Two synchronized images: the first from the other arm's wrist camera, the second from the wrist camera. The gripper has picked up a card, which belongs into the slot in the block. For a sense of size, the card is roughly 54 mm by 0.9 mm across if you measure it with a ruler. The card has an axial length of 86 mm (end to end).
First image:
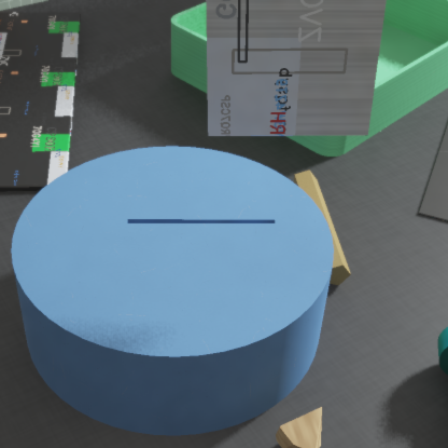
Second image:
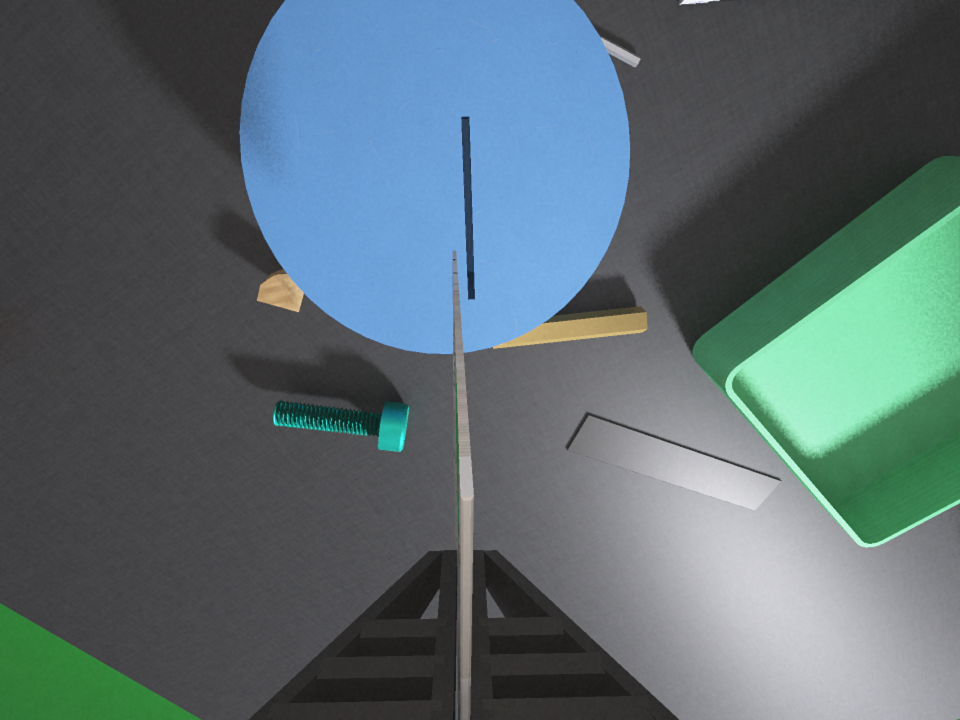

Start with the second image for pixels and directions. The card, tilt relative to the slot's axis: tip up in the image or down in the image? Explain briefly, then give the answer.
Tip at (454,353)
50 mm back along its center line: (458,476)
If it were straight, that would be at (448,487)
The difference has a component of 10.3 px up in the image
At about 4.7 px/mm, that's 10.3 / 4.7 = 2.2 mm
Its back end leans asin(2.2 / 50) = 3° that way, so its tip points down in the image
So: Down
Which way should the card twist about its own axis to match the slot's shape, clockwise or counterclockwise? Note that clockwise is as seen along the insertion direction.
Counterclockwise
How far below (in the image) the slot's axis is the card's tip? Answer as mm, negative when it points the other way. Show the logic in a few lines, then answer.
Tip at (454,353), slot at (468,216)
Gap along the axis ≈ 41.3 mm
Pushed straight in, it lands at (457,300)
Its miss has a component of 84.6 px down in the image
Scale that way ≈ 3.0 px/mm
Offset = 84.6 / 3.0 = 28.2 mm
So: 28.2
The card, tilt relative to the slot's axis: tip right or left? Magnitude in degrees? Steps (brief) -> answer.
Tip at (454,353)
50 mm back along its center line: (458,476)
If it were straight, that would be at (448,487)
The difference has a component of 9.9 px right
At about 6.1 px/mm, that's 9.9 / 6.1 = 1.6 mm
Its back end leans asin(1.6 / 50) = 2° that way, so its tip points left
So: Left, 2 degrees
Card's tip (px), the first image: (288,135)
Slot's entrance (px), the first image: (201,221)
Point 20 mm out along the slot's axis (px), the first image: (203,177)
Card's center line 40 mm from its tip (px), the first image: (294,20)
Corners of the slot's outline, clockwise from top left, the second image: (461,116), (469,116), (475,299), (468,299)
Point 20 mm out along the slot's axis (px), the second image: (469,228)
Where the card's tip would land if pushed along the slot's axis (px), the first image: (277,229)
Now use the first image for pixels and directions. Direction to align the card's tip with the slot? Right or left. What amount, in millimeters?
Left, 28.4 mm
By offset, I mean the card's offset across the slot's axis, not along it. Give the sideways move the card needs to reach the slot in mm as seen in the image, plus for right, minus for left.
-28.4 mm
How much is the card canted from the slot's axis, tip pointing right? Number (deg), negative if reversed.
3
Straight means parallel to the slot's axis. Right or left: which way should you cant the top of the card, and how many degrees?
Right, 3 degrees
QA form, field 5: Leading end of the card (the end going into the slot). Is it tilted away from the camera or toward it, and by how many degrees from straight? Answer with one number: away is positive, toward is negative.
-2°
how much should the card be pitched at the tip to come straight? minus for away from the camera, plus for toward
-2°
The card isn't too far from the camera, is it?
No, it isn't.
